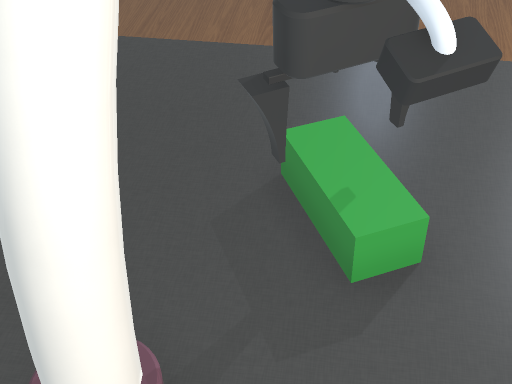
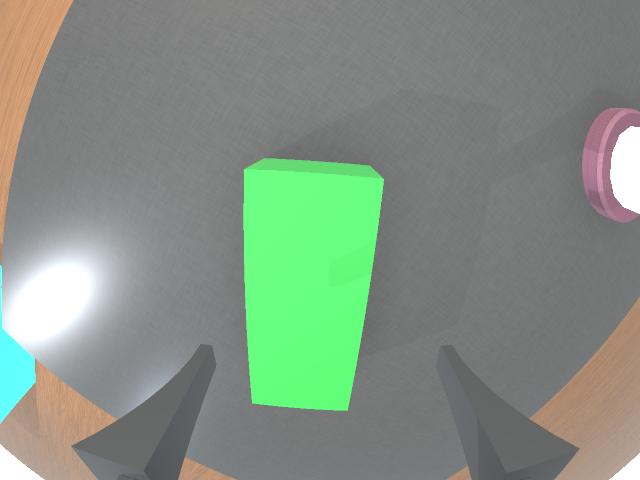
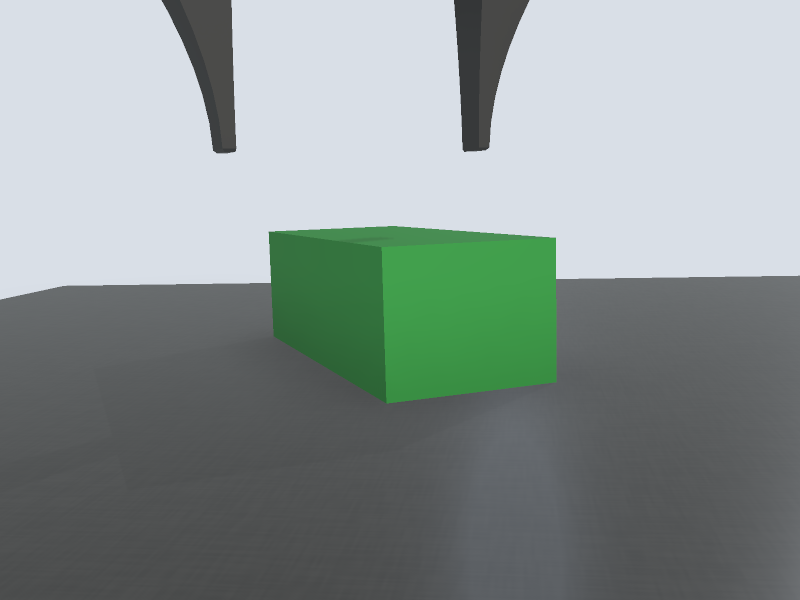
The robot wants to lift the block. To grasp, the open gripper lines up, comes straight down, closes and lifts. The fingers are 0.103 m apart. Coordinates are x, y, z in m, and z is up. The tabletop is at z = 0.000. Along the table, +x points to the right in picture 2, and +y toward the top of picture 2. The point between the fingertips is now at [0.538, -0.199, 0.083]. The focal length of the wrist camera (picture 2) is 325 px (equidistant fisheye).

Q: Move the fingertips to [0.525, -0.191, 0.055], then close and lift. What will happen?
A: The fingers miss it, and close on air.

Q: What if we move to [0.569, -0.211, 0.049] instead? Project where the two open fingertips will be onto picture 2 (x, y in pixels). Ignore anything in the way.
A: [289, 336] and [467, 330]

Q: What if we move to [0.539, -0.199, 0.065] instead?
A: [226, 332] and [430, 332]

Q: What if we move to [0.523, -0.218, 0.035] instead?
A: [218, 328] and [386, 330]

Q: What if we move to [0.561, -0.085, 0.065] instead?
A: [255, 85] and [502, 97]
